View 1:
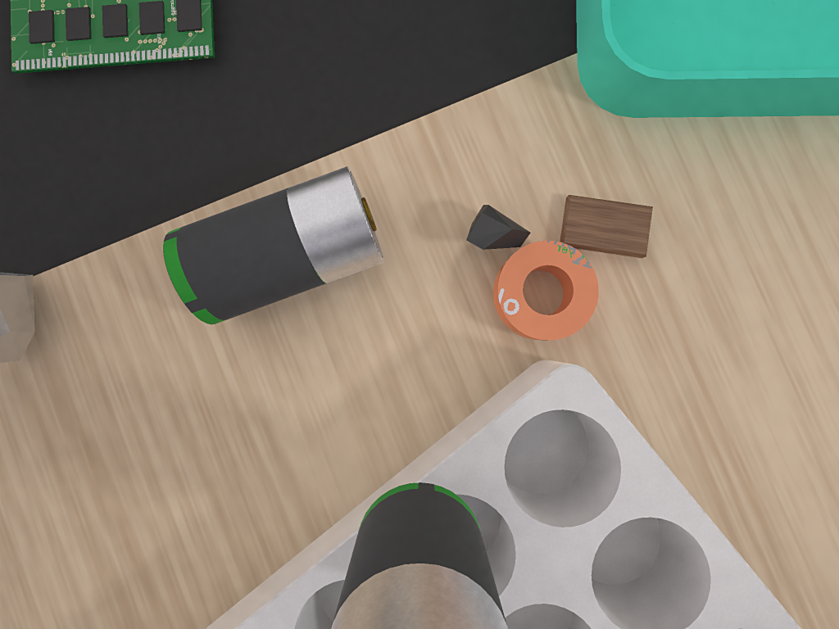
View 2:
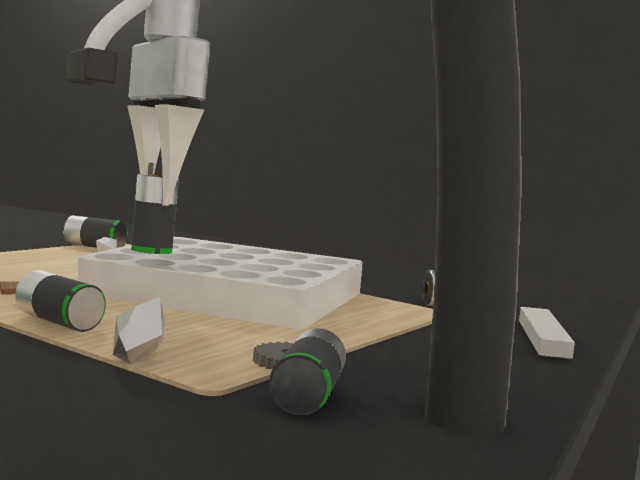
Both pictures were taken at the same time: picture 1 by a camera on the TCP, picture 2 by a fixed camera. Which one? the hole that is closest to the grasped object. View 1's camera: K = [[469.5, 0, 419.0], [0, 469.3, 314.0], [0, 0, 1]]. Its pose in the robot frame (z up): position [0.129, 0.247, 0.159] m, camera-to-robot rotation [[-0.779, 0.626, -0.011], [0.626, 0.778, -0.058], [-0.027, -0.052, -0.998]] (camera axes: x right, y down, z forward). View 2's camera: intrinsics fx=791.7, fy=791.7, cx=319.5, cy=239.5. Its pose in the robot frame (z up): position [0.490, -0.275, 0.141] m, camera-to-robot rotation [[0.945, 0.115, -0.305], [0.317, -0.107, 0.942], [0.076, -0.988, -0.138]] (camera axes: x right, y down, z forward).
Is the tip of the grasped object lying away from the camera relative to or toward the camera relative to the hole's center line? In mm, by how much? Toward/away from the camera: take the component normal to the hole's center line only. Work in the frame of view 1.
toward, 8 mm
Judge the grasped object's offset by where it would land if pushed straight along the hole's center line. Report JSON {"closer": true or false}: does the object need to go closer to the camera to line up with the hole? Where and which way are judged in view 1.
{"closer": false}
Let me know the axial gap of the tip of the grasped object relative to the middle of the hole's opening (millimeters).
11 mm
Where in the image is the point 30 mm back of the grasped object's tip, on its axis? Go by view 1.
[419, 617]
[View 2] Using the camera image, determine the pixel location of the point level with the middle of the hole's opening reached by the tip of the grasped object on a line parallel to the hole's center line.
[151, 265]
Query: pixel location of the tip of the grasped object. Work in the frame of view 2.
[151, 251]
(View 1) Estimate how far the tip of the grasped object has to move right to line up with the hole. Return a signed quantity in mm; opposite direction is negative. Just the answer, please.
10
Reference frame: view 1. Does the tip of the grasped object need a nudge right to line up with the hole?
yes
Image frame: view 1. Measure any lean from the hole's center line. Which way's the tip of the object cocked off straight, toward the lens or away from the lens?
Toward
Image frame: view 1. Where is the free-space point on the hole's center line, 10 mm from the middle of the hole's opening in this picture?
[459, 570]
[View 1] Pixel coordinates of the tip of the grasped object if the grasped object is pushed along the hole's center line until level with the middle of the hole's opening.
[420, 527]
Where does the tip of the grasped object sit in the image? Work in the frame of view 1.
[419, 544]
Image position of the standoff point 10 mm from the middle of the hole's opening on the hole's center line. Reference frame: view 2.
[155, 250]
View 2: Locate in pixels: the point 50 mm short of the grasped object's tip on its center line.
[157, 190]
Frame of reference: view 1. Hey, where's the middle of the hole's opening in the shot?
[457, 553]
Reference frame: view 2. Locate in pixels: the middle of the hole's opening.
[154, 262]
